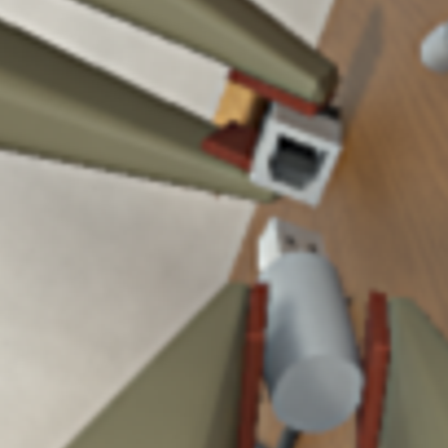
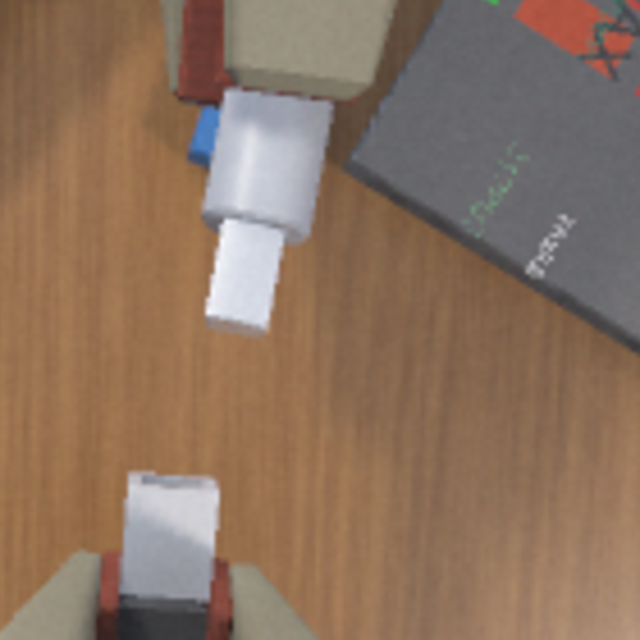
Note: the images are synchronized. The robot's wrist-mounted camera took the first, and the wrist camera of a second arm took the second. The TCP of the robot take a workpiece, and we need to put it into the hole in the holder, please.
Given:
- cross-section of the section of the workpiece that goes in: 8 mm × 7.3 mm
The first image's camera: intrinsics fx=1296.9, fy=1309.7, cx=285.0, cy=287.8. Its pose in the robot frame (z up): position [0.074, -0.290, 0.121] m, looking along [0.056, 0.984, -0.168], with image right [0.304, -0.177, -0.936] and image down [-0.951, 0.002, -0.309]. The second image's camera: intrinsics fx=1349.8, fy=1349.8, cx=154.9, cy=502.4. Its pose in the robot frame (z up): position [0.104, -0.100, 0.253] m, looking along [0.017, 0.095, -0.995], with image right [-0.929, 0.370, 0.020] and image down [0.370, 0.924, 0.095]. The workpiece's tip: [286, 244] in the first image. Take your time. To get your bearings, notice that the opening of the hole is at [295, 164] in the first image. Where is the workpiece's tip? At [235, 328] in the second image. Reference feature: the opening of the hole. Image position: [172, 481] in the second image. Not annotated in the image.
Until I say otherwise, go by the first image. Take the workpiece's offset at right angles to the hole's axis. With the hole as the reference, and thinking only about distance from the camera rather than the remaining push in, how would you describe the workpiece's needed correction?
Closer to the camera
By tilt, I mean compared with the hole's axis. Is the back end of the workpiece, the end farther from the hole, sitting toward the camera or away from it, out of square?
Away from it
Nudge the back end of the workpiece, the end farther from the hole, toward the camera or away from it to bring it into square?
Toward the camera
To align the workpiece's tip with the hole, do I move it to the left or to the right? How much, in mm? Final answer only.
0.3 mm right
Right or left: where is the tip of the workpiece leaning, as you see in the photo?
left
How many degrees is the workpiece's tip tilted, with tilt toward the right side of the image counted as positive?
-9.0°
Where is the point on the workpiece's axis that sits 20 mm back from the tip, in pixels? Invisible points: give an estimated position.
[302, 322]
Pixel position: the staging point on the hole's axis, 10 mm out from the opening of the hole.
[293, 185]
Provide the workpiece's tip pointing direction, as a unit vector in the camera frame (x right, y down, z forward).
[-0.11, -0.55, 0.83]
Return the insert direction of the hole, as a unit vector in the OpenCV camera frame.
[0.03, -0.40, 0.92]
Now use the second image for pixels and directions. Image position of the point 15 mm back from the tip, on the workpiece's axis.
[258, 206]
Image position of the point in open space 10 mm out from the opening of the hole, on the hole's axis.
[179, 399]
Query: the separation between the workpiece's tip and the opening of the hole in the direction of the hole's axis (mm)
18.9
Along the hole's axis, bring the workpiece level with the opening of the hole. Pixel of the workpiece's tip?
[221, 484]
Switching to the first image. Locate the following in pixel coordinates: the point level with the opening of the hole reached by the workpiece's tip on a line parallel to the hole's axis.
[289, 200]
